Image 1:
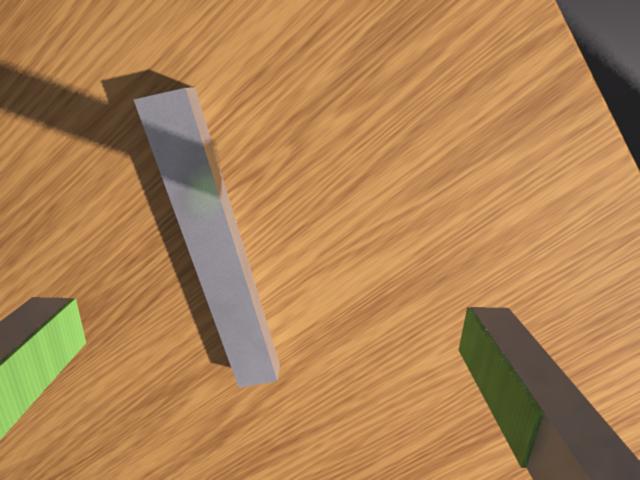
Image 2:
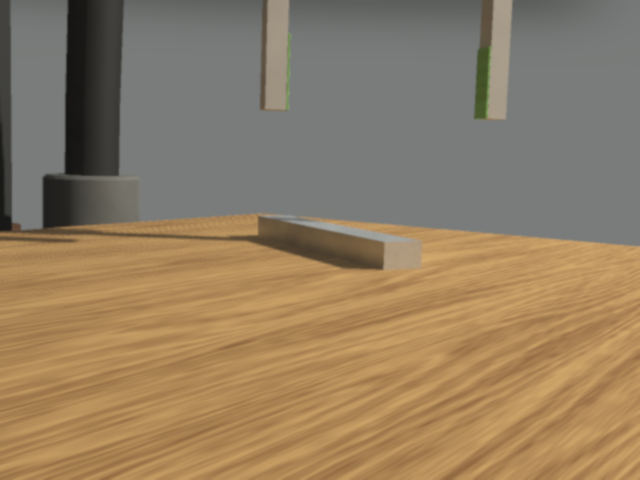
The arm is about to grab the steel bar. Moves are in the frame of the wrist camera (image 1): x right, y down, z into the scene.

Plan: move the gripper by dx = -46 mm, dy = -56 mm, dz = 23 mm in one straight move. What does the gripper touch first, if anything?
Nothing

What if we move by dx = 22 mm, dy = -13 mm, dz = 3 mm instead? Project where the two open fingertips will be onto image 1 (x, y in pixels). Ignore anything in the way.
[163, 273] and [534, 282]

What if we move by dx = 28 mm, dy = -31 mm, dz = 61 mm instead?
[231, 219] and [474, 226]
